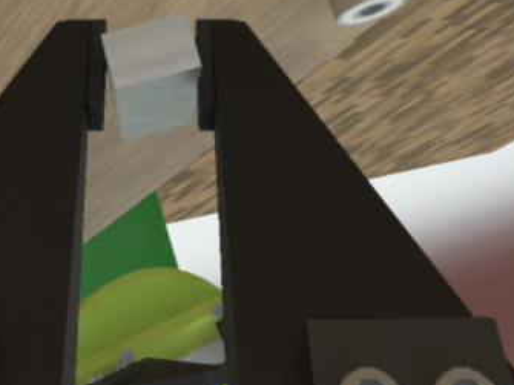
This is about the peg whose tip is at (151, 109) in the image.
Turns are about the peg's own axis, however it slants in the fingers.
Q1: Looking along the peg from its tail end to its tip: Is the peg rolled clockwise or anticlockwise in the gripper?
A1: anticlockwise

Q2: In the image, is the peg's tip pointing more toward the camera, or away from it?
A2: away

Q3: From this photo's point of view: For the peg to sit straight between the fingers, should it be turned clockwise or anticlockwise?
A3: clockwise

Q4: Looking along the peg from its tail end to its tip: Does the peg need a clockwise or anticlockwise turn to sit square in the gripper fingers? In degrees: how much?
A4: 15 degrees clockwise

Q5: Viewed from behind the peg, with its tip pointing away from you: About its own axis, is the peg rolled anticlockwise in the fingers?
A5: yes
